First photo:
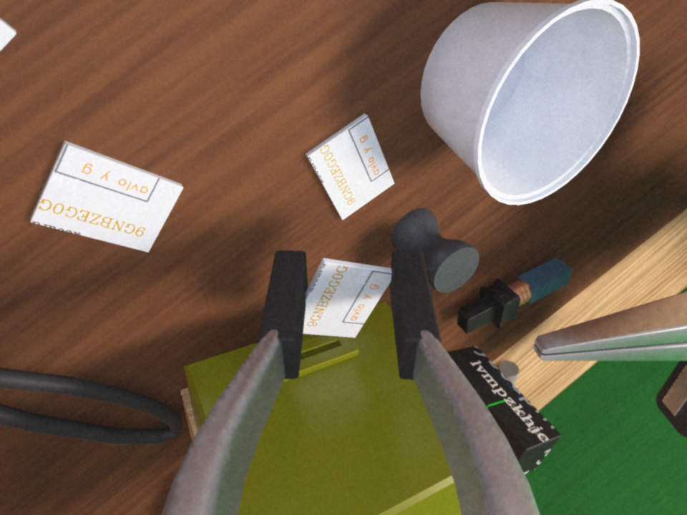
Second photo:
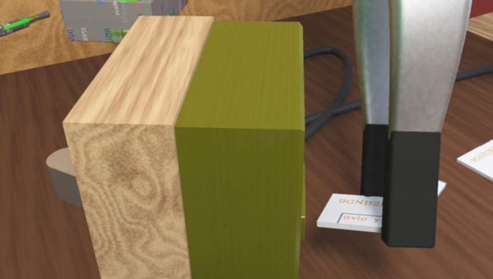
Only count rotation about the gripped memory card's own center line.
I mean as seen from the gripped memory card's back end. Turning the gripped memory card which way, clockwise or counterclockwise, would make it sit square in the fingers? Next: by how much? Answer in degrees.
14° clockwise

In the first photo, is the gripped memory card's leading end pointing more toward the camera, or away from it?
away
